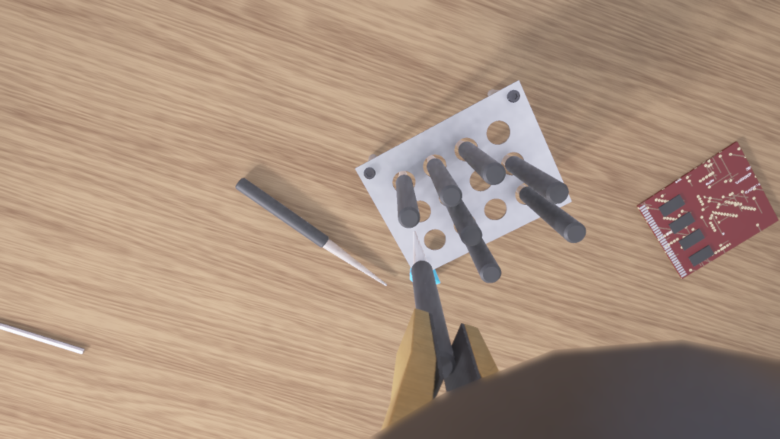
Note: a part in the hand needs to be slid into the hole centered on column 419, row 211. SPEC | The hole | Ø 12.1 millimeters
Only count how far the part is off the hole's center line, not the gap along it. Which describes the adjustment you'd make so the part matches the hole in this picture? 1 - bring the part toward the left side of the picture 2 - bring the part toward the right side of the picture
2

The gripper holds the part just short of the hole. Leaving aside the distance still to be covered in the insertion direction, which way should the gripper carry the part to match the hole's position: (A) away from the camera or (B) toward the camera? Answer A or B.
B

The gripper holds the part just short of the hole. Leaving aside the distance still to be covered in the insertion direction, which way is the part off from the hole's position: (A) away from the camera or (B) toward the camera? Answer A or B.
A
